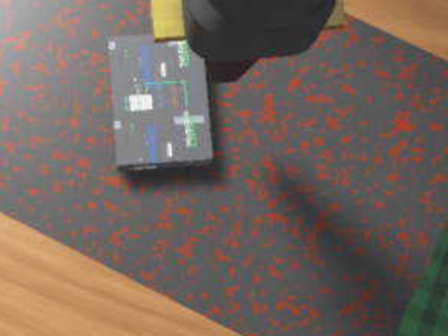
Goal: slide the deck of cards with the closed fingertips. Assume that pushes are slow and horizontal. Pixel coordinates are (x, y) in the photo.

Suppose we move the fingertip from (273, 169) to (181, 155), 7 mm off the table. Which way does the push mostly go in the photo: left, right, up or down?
left

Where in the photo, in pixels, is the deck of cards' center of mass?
(159, 101)

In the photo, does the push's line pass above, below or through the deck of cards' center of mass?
Below it

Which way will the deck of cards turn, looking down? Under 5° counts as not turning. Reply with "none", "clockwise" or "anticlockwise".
clockwise
